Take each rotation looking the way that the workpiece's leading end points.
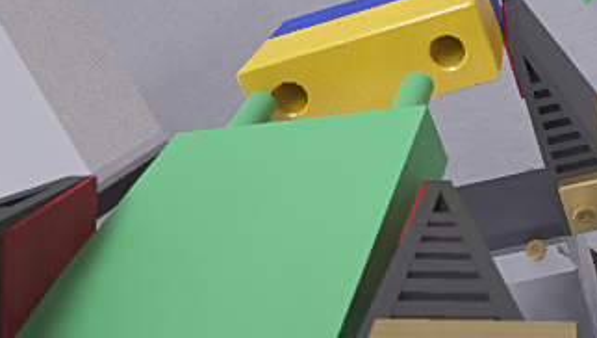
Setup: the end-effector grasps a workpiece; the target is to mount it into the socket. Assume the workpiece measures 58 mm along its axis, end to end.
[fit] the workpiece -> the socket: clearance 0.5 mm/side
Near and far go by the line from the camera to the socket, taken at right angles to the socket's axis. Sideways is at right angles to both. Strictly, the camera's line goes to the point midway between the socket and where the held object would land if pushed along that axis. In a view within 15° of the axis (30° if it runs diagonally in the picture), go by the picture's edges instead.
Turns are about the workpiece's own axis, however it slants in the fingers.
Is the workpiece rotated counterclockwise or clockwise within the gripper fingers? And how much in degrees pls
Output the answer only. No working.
counterclockwise, 15°
